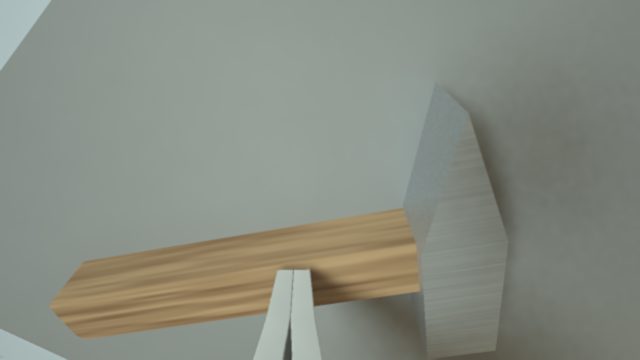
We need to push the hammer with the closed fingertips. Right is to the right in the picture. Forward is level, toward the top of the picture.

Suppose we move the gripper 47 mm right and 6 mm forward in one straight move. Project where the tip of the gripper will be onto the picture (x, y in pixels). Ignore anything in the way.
(411, 276)

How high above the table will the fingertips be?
26 mm

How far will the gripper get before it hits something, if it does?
About 43 mm

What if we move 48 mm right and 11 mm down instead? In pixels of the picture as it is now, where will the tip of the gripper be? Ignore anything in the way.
(405, 265)

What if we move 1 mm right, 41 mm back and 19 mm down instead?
(302, 311)

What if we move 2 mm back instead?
(295, 290)

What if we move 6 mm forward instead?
(294, 277)
